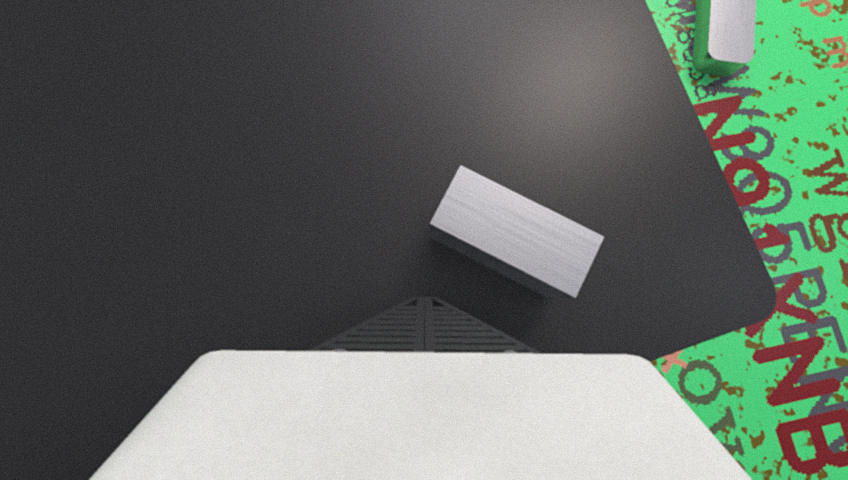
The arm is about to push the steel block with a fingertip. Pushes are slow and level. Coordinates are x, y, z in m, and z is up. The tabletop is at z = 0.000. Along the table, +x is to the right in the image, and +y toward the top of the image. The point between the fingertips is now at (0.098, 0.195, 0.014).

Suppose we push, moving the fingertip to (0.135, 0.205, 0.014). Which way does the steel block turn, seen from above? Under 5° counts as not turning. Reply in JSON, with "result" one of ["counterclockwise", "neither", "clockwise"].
{"result": "counterclockwise"}

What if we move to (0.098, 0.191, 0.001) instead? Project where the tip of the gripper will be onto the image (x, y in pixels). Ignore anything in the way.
(424, 314)
